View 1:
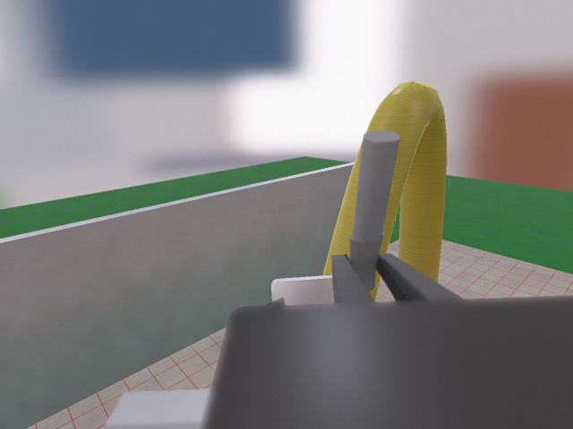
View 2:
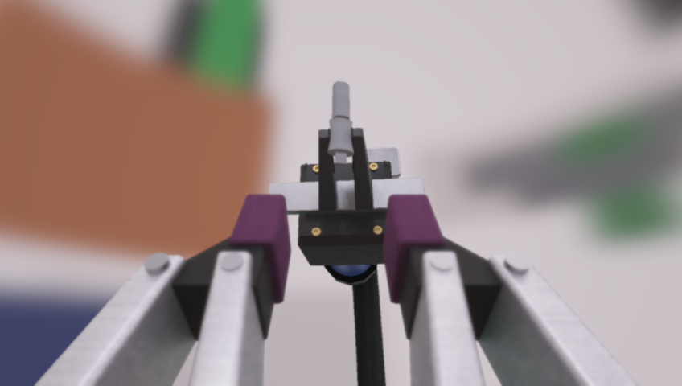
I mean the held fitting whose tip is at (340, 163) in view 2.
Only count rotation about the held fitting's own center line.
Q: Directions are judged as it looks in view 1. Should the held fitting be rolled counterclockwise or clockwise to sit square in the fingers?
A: Clockwise
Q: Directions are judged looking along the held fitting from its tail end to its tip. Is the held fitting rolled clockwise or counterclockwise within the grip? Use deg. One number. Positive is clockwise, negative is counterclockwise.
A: -10
